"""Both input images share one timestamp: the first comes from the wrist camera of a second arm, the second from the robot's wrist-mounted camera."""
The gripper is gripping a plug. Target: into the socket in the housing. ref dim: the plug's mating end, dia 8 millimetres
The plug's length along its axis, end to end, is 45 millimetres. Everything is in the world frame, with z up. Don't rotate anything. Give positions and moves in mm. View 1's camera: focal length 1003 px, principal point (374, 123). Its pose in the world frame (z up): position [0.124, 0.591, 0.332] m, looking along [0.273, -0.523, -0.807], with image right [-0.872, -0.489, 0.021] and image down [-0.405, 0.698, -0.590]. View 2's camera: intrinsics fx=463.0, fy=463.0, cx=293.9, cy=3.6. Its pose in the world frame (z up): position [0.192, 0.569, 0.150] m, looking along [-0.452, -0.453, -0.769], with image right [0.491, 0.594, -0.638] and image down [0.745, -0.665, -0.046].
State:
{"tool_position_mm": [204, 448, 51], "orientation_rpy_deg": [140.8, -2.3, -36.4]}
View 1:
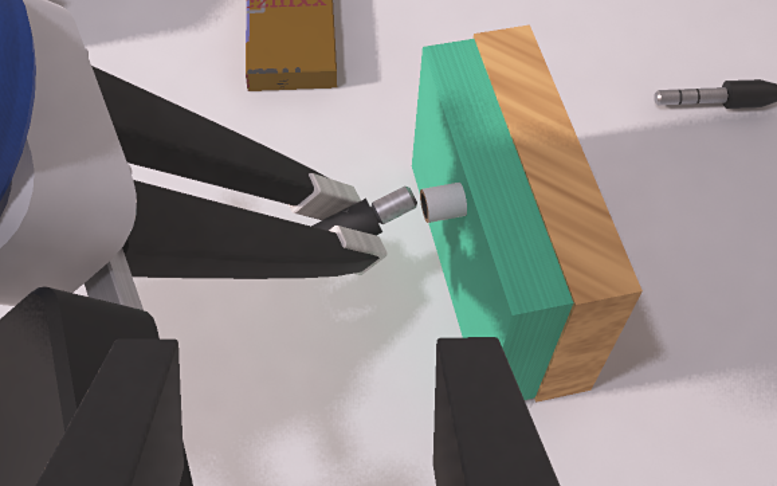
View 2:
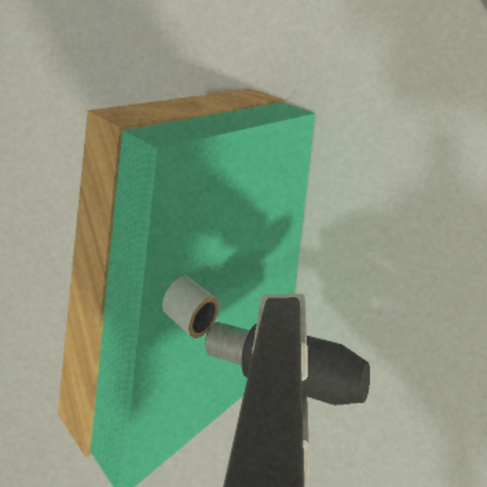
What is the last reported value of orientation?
[140.8, -2.3, -36.4]

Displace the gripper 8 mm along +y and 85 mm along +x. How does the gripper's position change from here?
[85, 8, 0]
